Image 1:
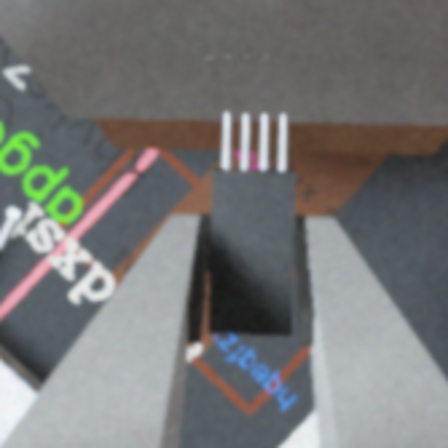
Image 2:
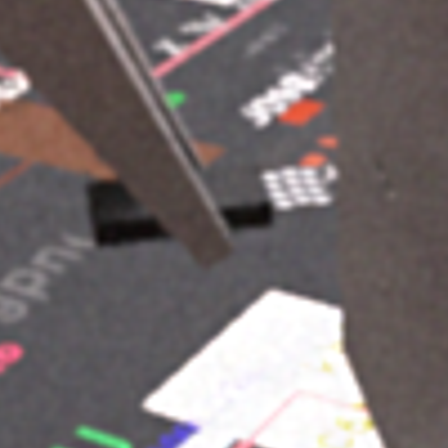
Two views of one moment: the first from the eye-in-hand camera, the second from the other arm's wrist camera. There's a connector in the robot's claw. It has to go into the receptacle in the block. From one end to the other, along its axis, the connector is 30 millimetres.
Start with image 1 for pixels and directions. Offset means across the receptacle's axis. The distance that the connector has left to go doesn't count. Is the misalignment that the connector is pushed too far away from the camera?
No
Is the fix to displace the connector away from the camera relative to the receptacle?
Yes
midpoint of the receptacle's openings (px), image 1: [234, 57]
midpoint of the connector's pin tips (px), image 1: [255, 115]
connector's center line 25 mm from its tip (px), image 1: [250, 298]
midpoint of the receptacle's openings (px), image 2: [383, 176]
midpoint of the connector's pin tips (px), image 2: [325, 186]
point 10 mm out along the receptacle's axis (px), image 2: [307, 186]
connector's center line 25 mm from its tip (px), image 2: [129, 209]
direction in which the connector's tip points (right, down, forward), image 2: [0.98, -0.11, 0.14]
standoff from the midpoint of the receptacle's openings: 8.3 mm
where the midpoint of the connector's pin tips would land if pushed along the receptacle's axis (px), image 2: [389, 178]
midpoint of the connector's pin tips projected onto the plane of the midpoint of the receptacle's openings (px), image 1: [256, 55]
